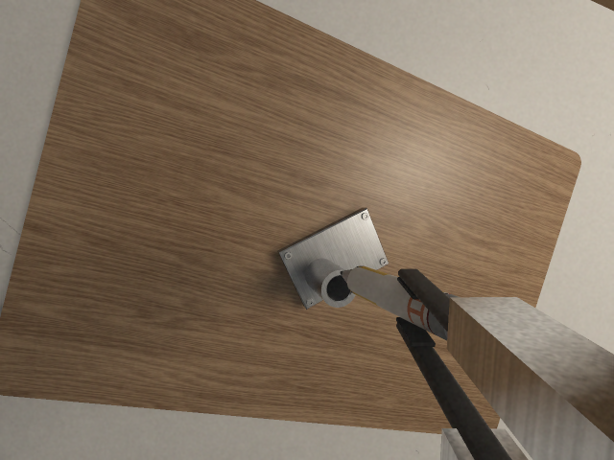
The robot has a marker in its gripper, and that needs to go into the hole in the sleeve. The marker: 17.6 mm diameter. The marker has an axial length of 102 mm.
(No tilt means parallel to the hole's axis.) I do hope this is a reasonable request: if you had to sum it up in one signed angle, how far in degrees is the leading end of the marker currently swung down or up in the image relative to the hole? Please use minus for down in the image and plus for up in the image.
-3°

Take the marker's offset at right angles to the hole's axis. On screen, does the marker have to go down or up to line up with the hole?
Down

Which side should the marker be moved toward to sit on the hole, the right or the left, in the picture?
right

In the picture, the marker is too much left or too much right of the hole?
Too much left

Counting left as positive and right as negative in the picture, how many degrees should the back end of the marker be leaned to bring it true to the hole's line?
5°

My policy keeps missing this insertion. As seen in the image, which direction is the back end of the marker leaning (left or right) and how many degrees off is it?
Right, 5 degrees

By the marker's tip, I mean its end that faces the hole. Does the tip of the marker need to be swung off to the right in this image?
Yes.
